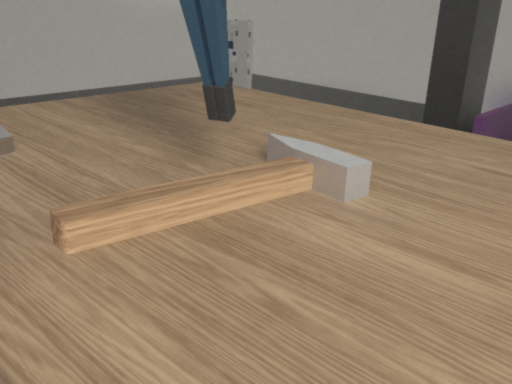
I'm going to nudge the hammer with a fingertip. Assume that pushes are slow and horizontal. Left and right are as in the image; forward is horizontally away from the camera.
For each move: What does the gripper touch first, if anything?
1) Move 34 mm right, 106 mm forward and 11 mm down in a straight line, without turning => Nothing
